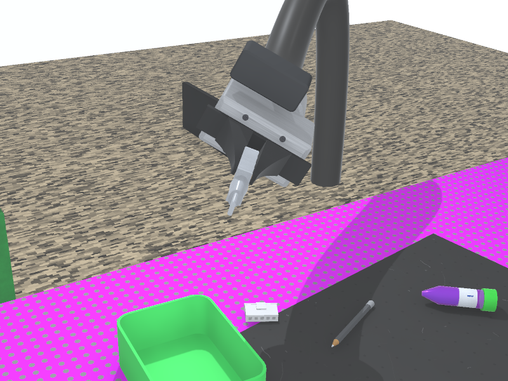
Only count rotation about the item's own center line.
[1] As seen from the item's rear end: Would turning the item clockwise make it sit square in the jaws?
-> no
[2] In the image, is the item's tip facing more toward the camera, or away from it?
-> toward
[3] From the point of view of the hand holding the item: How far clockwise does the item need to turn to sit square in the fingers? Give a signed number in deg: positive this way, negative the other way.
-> -10
